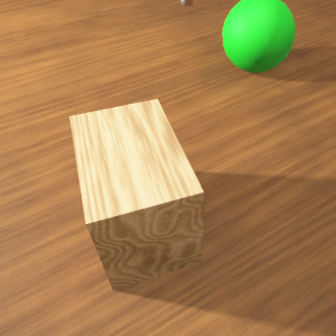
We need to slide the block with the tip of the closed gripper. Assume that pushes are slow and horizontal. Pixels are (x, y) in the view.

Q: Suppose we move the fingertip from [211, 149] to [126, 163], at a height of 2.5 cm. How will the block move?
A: It slides, and turns counterclockwise by about 35° (seen from above).
